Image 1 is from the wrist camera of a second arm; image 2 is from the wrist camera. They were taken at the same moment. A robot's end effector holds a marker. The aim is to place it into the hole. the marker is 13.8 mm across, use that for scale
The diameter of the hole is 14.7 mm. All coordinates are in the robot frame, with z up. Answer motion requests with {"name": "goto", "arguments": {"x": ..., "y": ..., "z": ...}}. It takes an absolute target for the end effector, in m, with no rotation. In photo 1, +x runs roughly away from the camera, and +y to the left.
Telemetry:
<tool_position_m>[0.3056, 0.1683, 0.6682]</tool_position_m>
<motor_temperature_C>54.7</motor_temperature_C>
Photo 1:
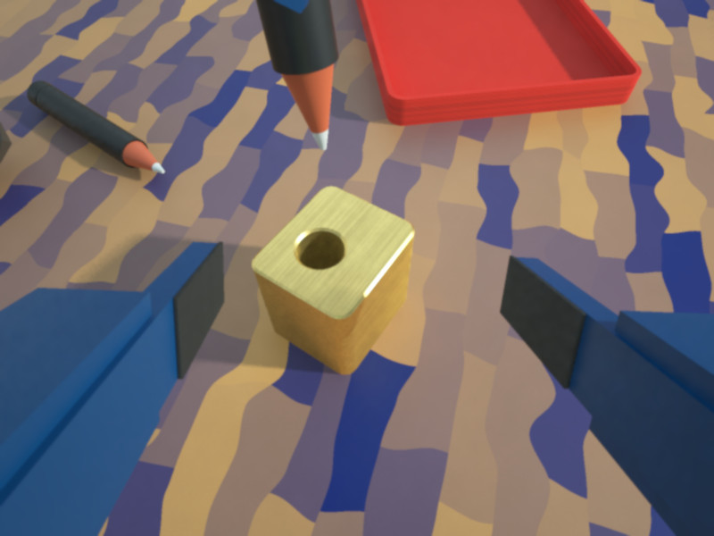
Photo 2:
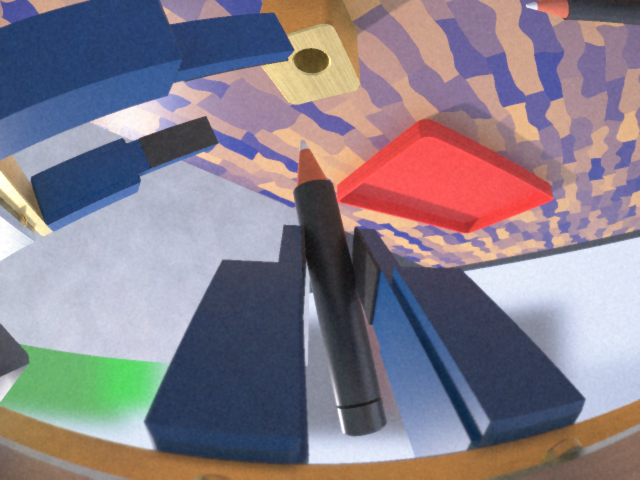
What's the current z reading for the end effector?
0.6682 m
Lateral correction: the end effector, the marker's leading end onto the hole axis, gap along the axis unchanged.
{"name": "goto", "arguments": {"x": 0.3055, "y": 0.1721, "z": 0.6682}}
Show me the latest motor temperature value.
54.7 C
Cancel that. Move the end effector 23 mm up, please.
{"name": "goto", "arguments": {"x": 0.3056, "y": 0.1683, "z": 0.6912}}
